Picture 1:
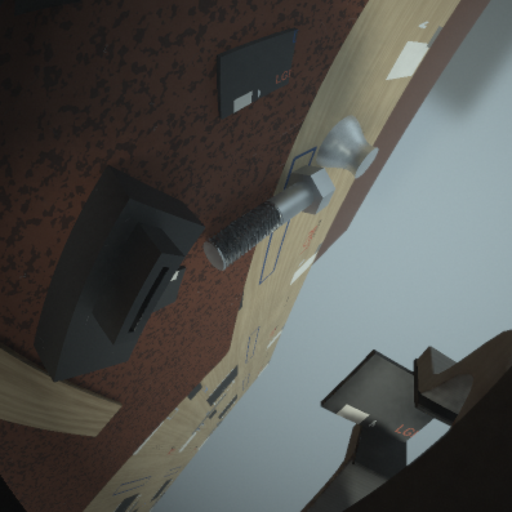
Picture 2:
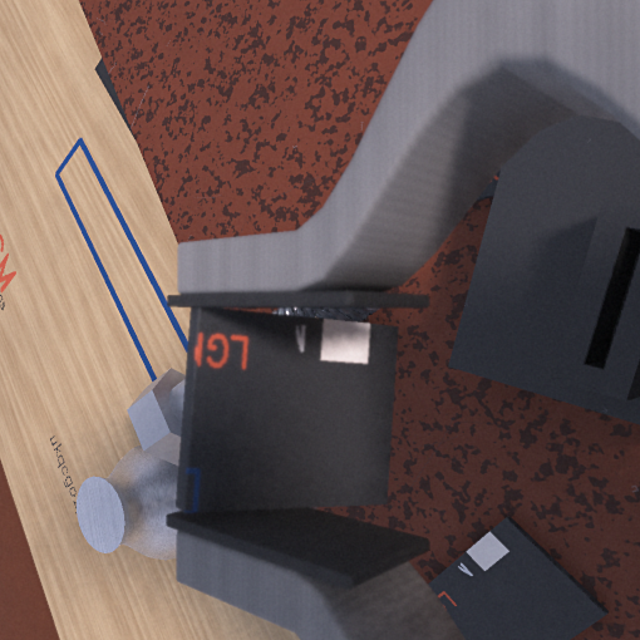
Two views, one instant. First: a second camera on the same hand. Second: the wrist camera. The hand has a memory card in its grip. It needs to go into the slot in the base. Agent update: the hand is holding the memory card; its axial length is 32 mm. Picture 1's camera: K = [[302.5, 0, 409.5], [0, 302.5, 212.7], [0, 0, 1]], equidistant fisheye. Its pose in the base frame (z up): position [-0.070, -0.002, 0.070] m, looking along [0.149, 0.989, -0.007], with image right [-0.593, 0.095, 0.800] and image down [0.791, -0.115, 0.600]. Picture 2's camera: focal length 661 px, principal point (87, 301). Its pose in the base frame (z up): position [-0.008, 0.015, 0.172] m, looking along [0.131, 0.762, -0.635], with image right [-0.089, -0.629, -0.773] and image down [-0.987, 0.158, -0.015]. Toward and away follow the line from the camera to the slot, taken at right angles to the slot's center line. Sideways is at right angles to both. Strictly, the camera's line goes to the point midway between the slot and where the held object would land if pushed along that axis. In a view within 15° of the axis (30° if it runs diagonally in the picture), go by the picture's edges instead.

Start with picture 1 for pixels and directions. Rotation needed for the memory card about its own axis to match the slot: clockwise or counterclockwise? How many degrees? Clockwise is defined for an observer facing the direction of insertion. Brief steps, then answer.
Across its leading end, its midline runs from (320, 403) to (373, 350)
Matched to the slot, that would run from (320, 409) to (371, 345)
So it's rolled about 13° counterclockwise
=> 13 degrees clockwise
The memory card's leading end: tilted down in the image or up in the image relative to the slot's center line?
down
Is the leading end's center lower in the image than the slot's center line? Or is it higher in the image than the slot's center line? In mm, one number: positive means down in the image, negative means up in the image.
-21.1
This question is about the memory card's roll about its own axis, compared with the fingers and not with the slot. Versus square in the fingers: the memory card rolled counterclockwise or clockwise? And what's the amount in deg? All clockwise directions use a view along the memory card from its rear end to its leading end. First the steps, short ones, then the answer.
Across its leading end, its midline runs from (320, 403) to (373, 350)
Square in the fingers, that would run from (320, 403) to (374, 351)
So it's rolled about 1° clockwise
=> 1 degree clockwise
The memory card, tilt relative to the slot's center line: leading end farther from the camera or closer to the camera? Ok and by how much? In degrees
15 degrees closer
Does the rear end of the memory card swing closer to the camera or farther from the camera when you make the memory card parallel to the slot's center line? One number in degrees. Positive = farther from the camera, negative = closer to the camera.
-15
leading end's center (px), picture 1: (345, 379)
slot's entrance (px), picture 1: (146, 301)
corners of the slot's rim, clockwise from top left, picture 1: (163, 267), (169, 267), (133, 331), (127, 333)
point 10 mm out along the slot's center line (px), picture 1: (168, 327)
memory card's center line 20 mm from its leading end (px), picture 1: (401, 407)
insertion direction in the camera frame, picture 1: [-0.80, -0.60, 0.01]
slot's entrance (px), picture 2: (614, 299)
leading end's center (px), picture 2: (387, 413)
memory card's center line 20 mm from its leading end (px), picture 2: (269, 410)
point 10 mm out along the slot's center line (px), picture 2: (598, 298)
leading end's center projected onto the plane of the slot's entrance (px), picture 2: (528, 386)
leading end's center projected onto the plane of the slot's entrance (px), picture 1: (195, 250)
